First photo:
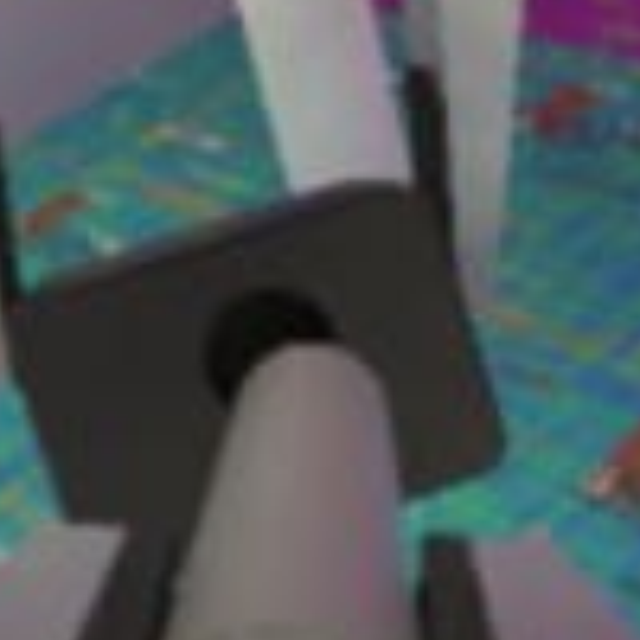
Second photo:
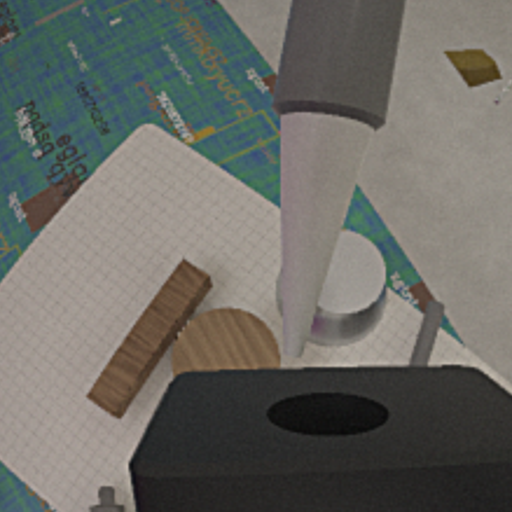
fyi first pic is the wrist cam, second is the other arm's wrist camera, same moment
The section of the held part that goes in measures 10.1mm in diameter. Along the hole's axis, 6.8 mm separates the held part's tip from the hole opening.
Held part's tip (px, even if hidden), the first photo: (316, 357)
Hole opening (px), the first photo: (271, 355)
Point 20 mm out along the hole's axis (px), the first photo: (288, 383)
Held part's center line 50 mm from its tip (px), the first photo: (305, 494)
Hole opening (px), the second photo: (328, 412)
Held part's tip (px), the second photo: (293, 355)
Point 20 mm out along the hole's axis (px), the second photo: (330, 236)
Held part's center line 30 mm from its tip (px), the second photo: (333, 89)
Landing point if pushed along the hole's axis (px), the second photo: (293, 411)
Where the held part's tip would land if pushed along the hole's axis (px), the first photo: (309, 349)
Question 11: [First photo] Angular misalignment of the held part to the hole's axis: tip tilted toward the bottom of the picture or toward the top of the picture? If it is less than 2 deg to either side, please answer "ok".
Up
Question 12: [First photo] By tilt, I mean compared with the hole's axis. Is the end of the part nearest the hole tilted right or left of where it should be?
right
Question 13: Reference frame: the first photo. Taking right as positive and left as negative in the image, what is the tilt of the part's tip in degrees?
6.9°
